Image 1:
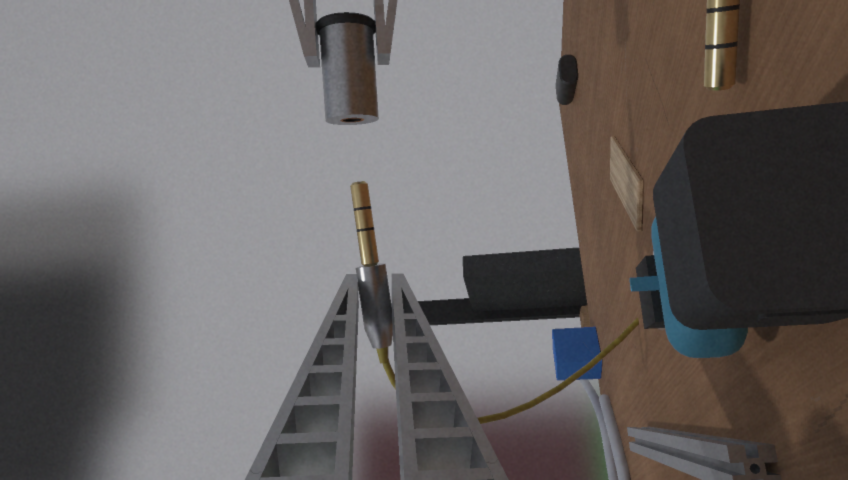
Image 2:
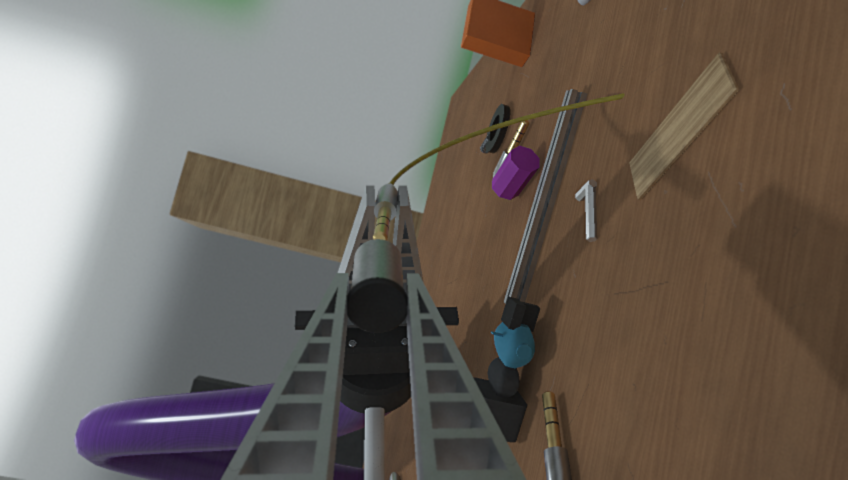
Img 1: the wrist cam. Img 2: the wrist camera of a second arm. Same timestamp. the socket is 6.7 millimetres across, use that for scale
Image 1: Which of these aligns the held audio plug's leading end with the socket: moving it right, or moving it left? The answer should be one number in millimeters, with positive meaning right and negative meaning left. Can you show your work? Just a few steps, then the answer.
Leading end at (358, 182), socket at (352, 120)
Gap along the axis ≈ 22.3 mm
Pushed straight in, it lands at (354, 119)
Its miss has a component of 2.3 px right
Scale that way ≈ 2.83 px/mm
Offset = 2.3 / 2.83 = 0.8 mm
=> -0.8

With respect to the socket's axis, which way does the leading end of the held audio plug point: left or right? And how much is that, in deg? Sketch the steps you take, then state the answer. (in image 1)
Leading end at (358, 182)
50 mm back along its center line: (378, 320)
If it were straight, that would be at (367, 322)
The difference has a component of 10.6 px right
At about 2.81 px/mm, that's 10.6 / 2.81 = 3.8 mm
Its back end leans asin(3.8 / 50) = 4° that way, so its leading end points left
=> left, 4°

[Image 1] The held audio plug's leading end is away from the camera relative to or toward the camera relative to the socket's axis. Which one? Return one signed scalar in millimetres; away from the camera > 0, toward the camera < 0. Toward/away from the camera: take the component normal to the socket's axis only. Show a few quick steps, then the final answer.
Image 1: leading end at (358, 182), socket at (352, 120)
Image 2: leading end at (380, 239), socket at (378, 260)
Let g be the gap along the axis, d the offset away from image 1's camera, and s the offset to the right in image 1
s ≈ 0.8 mm
In image 1 it looks 21.6 mm out along the axis: 0.98 g + 0.19 d = 21.6
In image 2 it looks 9.3 mm out along the axis: 0.48 g + 0.88 d + 0.02 s = 9.3
Solving: g = 22.4 mm, d = -1.6 mm
=> -1.6

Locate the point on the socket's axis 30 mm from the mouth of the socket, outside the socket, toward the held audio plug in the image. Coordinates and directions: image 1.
(357, 204)

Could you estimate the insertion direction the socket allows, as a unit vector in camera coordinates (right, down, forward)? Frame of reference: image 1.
[-0.06, -1.00, -0.03]

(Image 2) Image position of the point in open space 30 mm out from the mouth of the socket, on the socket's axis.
(378, 228)

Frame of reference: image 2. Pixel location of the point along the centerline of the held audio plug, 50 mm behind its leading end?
(387, 196)

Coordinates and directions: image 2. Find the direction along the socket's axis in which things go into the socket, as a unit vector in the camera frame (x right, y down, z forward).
[0.07, 0.45, -0.89]

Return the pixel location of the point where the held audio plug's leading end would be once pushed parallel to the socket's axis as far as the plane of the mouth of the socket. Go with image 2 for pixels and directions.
(380, 263)
